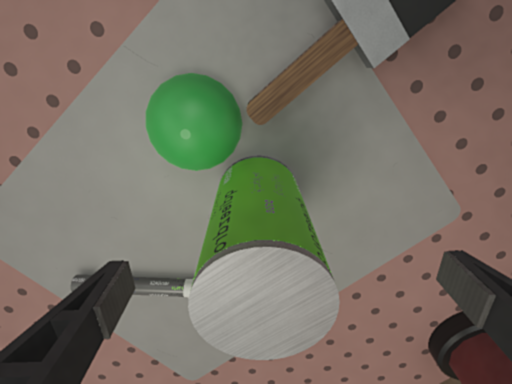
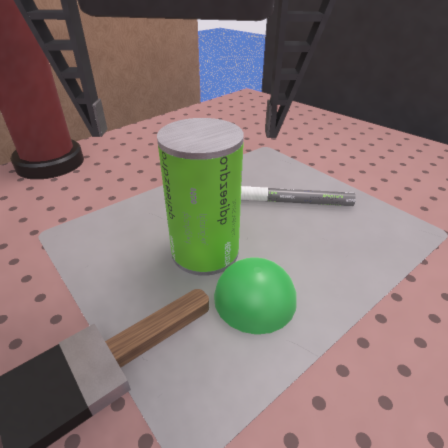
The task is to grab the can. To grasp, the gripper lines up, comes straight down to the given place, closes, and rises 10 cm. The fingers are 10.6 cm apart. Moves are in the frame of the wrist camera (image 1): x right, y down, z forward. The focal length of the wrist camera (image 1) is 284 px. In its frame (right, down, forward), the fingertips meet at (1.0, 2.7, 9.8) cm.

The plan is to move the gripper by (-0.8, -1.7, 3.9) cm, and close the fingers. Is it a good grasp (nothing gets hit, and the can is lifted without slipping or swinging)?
No

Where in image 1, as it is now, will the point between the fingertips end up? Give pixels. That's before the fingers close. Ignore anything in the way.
(260, 213)

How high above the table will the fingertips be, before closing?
9.3 cm

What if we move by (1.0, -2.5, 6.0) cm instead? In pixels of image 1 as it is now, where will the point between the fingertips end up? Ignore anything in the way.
(292, 195)

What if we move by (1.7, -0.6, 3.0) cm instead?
(316, 239)

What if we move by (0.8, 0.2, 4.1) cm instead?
(293, 251)

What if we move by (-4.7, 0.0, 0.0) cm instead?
(150, 269)
